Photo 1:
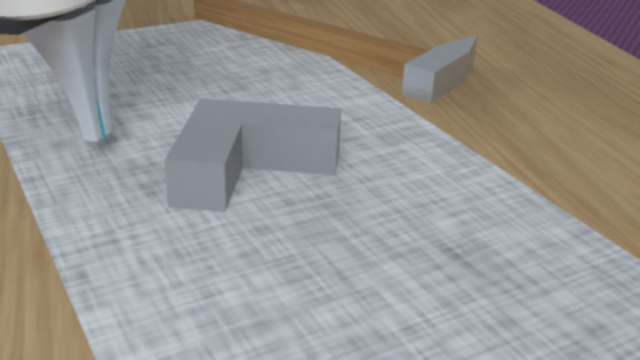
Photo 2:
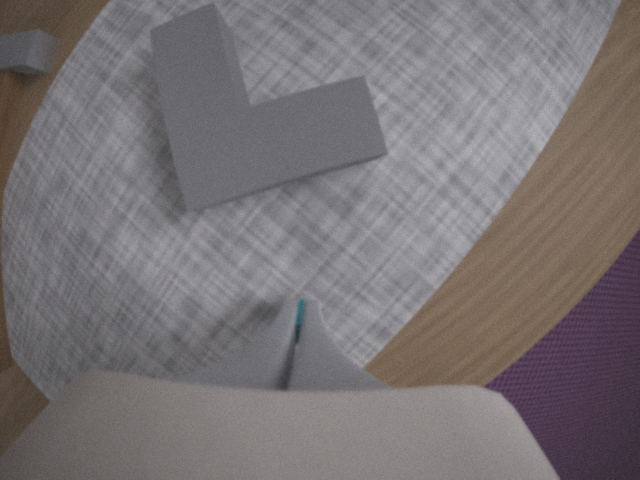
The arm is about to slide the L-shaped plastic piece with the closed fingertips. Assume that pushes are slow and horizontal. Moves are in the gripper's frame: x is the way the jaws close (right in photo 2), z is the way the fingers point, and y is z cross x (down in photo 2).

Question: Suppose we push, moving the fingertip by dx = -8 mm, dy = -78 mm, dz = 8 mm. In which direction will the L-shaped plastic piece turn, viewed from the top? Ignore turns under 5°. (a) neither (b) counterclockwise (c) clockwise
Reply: b

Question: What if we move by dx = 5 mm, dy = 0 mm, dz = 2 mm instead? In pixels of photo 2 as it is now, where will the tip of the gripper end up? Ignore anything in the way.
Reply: (314, 307)

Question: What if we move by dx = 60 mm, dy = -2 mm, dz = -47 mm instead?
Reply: (486, 363)

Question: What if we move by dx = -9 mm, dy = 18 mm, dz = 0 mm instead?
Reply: (284, 344)

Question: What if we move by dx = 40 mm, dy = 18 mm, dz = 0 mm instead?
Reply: (392, 343)

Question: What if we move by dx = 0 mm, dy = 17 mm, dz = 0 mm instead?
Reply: (303, 343)
